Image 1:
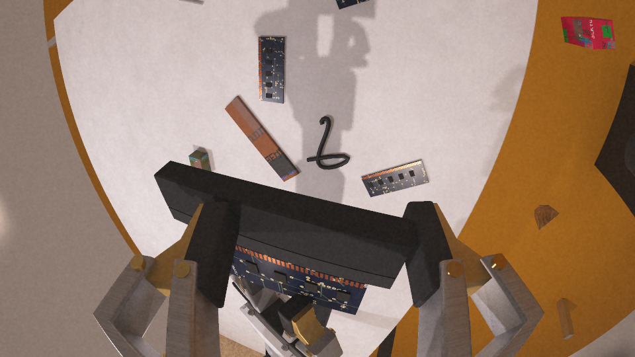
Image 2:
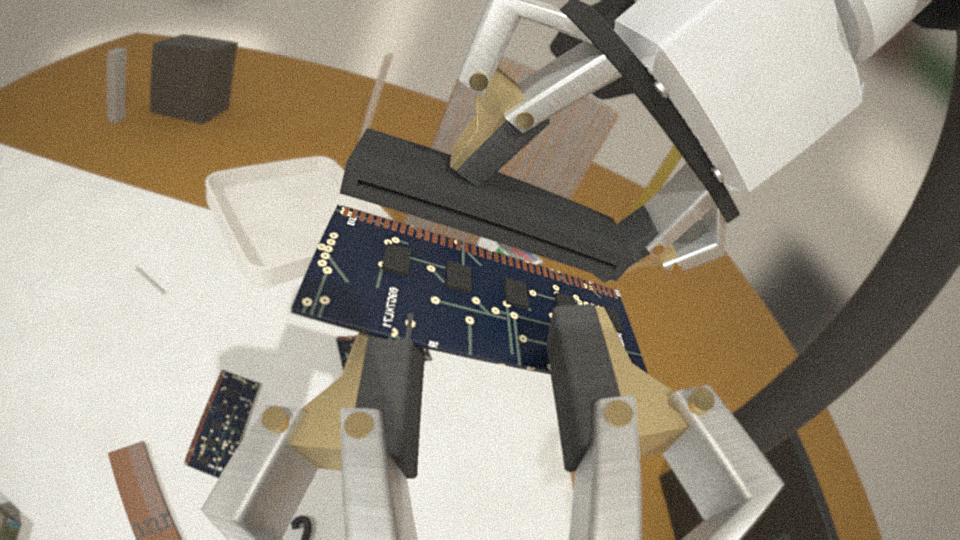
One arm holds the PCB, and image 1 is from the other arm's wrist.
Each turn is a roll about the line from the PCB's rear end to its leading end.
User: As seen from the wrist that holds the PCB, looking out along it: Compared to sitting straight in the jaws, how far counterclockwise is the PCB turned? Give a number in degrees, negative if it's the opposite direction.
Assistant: -25
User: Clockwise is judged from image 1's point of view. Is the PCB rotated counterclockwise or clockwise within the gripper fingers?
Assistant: counterclockwise
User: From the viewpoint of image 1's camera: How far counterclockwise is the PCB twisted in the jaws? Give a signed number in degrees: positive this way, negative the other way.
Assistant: 25
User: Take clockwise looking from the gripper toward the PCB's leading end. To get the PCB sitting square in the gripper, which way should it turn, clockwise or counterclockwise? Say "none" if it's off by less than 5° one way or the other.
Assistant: counterclockwise
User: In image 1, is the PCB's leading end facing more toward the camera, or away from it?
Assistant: toward
